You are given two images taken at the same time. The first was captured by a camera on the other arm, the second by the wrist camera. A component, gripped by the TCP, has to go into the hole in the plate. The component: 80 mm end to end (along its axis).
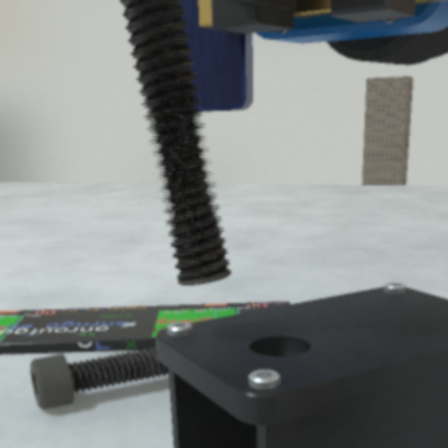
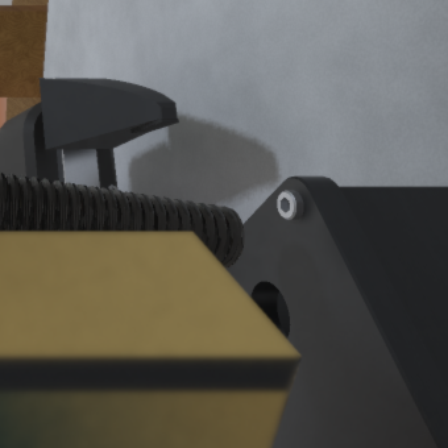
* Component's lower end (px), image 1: x=205, y=279
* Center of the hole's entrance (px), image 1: x=279, y=346
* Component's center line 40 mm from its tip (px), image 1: x=166, y=75
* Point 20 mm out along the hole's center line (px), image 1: x=279, y=248
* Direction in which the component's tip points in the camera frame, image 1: [0.18, 0.93, 0.31]
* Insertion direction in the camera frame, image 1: [0.04, 0.93, 0.37]
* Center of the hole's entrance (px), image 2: x=269, y=313
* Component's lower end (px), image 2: x=226, y=237
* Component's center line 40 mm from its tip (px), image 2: x=19, y=206
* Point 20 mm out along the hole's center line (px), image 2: x=168, y=313
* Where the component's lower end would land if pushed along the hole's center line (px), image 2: x=290, y=237
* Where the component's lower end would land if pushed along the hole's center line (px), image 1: x=207, y=334

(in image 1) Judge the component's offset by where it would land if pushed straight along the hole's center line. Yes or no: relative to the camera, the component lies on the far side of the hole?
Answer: Yes

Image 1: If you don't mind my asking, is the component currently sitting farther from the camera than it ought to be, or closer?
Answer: farther

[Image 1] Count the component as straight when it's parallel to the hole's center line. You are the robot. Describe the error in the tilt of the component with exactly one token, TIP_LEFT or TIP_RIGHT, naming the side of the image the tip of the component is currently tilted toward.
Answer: TIP_RIGHT

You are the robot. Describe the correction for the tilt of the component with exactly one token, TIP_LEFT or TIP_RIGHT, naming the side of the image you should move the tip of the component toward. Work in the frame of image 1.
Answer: TIP_LEFT

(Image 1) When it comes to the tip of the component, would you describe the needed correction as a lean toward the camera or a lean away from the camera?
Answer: Away

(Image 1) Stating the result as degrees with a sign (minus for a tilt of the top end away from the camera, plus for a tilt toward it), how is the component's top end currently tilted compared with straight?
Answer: -3°

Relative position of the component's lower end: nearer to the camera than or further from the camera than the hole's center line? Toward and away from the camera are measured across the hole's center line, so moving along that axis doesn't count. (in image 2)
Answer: Nearer

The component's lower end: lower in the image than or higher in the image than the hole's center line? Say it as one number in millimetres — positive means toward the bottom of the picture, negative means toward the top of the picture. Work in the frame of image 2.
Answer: -14.3

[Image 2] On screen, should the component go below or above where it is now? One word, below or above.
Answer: below
